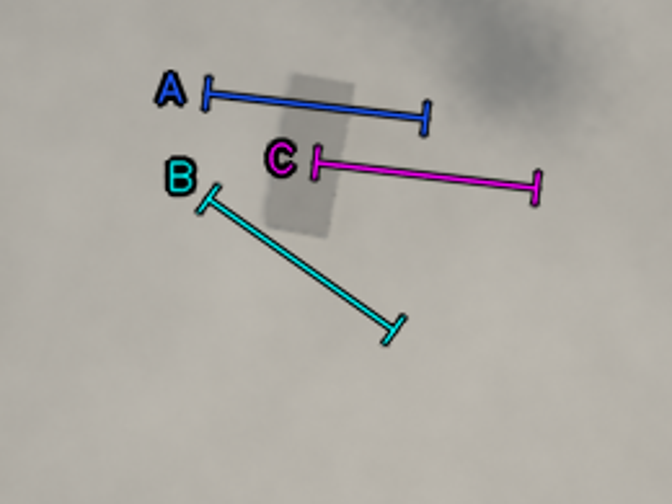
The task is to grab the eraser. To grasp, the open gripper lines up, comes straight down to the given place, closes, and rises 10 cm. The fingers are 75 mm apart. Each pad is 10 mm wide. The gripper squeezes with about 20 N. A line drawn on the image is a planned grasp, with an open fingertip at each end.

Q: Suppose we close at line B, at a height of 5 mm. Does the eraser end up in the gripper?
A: No.
